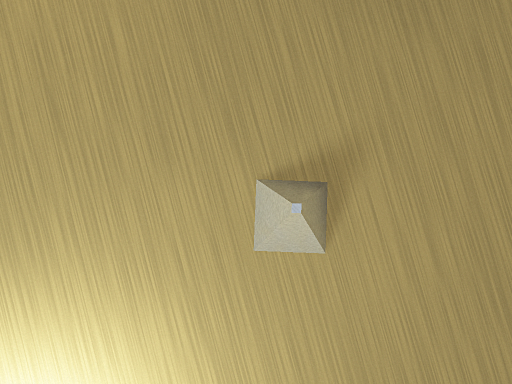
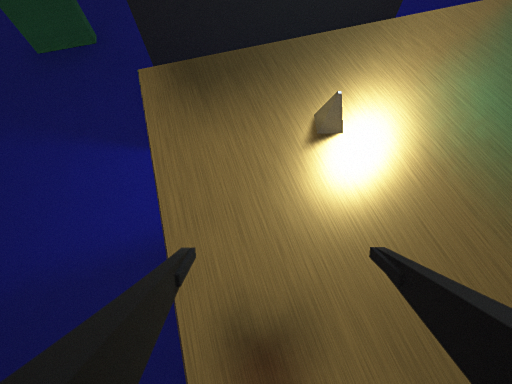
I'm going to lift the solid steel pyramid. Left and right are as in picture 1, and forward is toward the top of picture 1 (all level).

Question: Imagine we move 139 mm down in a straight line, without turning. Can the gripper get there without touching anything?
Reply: No.
